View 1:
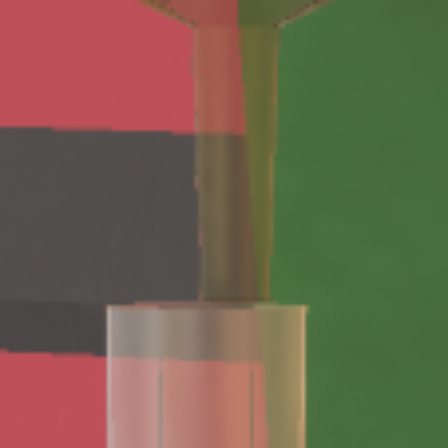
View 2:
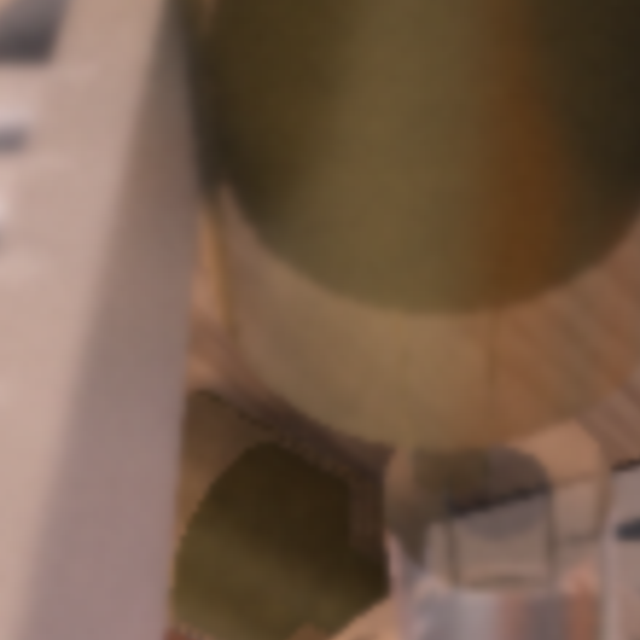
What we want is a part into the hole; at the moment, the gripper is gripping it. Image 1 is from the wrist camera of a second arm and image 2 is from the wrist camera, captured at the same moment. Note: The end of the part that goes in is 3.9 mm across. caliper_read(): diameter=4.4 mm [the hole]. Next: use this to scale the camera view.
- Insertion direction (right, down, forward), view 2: [0.05, 0.63, 0.77]
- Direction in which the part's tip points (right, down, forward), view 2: [0.01, 0.63, 0.78]
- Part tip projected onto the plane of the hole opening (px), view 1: (234, 305)
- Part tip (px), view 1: (235, 300)
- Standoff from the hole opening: 0.2 mm
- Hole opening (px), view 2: (497, 492)
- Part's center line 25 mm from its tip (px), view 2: (441, 77)
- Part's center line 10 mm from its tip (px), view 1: (235, 71)
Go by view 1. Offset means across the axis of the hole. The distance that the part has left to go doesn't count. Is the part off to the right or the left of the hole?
It's off to the right.
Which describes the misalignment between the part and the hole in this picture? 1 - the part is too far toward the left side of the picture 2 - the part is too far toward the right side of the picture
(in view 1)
2
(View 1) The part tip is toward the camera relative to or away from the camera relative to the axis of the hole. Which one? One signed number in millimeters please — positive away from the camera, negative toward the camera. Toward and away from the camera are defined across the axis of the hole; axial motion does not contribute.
1.9
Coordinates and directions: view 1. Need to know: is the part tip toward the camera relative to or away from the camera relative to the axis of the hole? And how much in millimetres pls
Away, 1.9 mm
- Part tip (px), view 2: (448, 463)
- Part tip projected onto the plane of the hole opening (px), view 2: (449, 465)
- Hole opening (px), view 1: (206, 306)
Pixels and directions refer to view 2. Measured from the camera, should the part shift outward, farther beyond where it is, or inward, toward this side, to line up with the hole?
Inward
